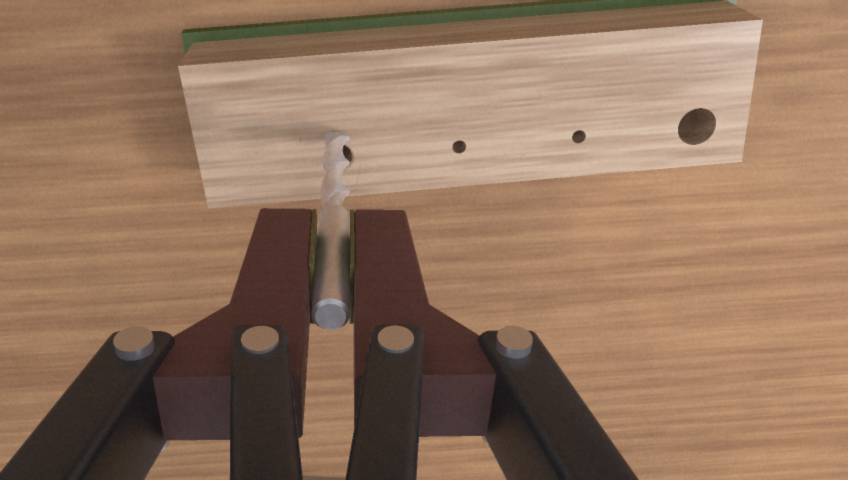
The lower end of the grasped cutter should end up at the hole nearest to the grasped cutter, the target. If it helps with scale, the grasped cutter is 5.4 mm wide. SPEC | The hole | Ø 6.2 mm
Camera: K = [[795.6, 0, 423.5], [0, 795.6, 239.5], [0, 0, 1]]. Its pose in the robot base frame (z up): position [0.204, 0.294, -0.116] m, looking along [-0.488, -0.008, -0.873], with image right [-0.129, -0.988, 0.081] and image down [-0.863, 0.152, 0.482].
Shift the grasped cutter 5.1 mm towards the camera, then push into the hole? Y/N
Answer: No. That move goes the wrong way. Move the grasped cutter 5.1 mm away from the camera. Then slide it straight in.
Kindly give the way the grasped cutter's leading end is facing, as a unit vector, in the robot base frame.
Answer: [0.00, 0.00, -1.00]
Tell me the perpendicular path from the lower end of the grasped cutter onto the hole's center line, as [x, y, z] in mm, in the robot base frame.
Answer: [-5.1, 0.8, 0.0]
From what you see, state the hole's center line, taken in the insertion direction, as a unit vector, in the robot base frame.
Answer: [0.00, 0.00, -1.00]
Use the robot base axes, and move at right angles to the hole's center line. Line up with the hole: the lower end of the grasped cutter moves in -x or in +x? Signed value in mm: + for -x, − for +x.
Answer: 5.1
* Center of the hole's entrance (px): [338, 157]
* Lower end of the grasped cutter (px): [337, 137]
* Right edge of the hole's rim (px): [352, 158]
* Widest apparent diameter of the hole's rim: 29 px
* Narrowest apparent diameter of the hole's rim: 26 px
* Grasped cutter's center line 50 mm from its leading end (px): [332, 253]
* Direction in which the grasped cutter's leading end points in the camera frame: [-0.08, -0.48, 0.87]
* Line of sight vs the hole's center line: 22.9°
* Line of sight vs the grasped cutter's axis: 21.5°
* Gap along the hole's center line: 1.1 mm
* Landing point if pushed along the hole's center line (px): [337, 135]
